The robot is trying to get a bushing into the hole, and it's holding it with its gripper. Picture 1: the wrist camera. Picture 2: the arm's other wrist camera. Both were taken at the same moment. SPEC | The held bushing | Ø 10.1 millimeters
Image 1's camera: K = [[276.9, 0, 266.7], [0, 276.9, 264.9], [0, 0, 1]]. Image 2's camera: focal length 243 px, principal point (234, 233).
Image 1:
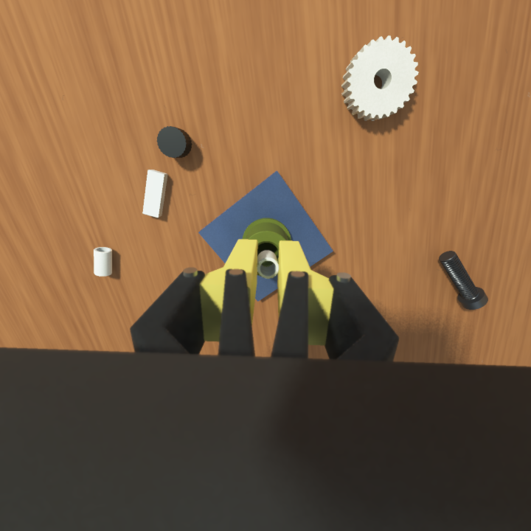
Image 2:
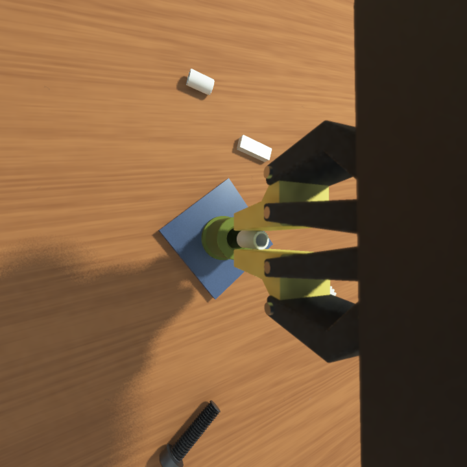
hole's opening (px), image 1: (266, 254)
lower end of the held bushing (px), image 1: (266, 259)
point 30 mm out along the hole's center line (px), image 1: (266, 277)
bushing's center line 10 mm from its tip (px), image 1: (267, 264)
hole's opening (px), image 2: (237, 238)
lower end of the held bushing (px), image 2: (244, 238)
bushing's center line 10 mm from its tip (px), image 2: (254, 239)
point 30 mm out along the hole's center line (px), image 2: (264, 239)
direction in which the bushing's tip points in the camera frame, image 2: [-0.52, -0.03, 0.85]
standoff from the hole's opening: 8.3 mm
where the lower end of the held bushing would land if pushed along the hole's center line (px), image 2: (237, 238)
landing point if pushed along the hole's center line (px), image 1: (266, 254)

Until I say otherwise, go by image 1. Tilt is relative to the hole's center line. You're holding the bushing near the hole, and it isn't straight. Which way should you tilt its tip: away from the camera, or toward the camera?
toward

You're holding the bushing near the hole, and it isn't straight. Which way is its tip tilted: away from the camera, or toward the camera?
away
